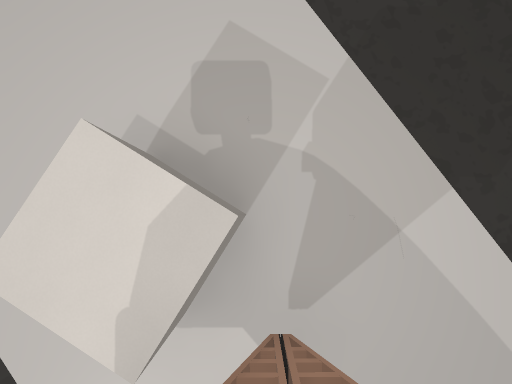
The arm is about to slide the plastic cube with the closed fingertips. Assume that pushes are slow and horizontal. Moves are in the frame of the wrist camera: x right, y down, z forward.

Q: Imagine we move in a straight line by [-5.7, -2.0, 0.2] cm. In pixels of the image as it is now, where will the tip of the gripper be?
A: [163, 301]

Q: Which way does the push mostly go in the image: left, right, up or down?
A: left

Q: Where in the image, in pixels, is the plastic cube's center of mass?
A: [144, 238]

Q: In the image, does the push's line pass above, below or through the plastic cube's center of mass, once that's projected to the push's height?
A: Below it

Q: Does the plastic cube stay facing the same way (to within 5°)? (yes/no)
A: no

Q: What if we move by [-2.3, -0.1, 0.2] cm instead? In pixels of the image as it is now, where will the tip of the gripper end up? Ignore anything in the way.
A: [232, 338]

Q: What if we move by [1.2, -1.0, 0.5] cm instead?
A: [303, 317]
